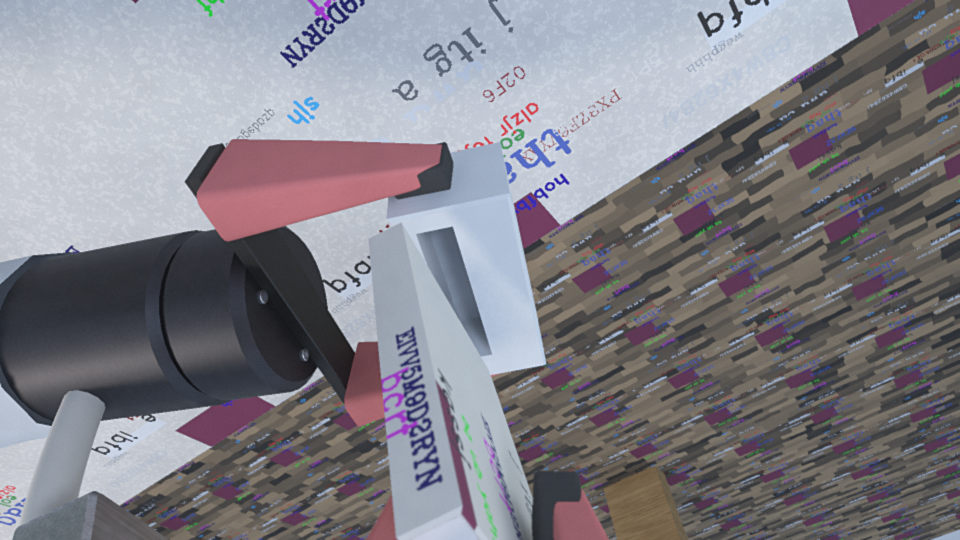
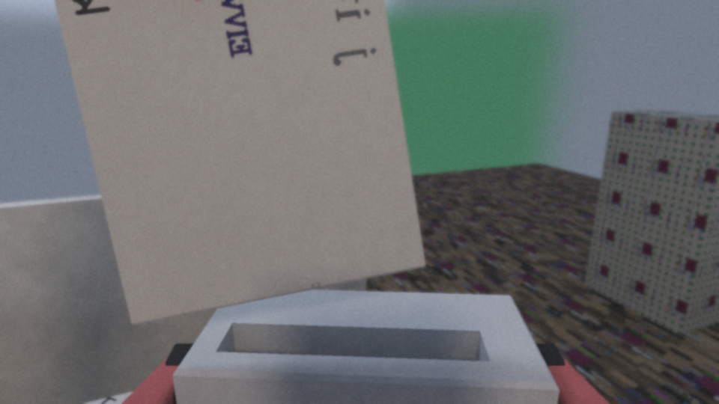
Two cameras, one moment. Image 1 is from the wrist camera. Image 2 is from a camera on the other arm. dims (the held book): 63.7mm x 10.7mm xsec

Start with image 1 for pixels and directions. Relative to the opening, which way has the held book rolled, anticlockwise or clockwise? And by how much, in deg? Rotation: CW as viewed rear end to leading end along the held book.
Anticlockwise, 10°
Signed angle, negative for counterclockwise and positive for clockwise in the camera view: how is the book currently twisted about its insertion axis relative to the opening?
-10°
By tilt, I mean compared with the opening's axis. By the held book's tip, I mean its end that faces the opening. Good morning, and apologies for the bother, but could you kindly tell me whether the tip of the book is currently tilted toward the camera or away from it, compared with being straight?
Away
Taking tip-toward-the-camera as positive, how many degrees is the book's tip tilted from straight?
-12 degrees
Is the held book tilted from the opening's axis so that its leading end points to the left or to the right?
Left
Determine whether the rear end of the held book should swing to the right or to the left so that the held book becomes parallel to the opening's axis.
Left
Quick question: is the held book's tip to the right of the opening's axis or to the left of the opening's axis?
Left
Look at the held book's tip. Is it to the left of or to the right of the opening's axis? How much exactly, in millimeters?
Left, 8.1 mm
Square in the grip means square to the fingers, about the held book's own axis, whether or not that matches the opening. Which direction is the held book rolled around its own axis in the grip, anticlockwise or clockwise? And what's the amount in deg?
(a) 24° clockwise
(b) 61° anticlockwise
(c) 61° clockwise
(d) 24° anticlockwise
d
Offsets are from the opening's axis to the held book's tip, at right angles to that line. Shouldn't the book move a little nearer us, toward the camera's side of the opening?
No
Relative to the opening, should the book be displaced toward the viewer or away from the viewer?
Away from the viewer
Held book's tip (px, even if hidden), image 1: x=433, y=309
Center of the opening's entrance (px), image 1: x=457, y=300
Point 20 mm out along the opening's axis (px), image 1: x=460, y=343
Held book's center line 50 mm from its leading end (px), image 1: x=461, y=421
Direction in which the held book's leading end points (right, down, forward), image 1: [-0.21, -0.47, 0.85]
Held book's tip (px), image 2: x=285, y=288
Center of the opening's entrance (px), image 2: x=352, y=340
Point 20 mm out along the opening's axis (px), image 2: x=352, y=268
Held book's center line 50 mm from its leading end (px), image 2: x=242, y=67
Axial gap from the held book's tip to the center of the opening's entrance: 17.0 mm
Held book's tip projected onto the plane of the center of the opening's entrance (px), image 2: x=289, y=351
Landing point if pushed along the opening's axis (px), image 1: x=433, y=272
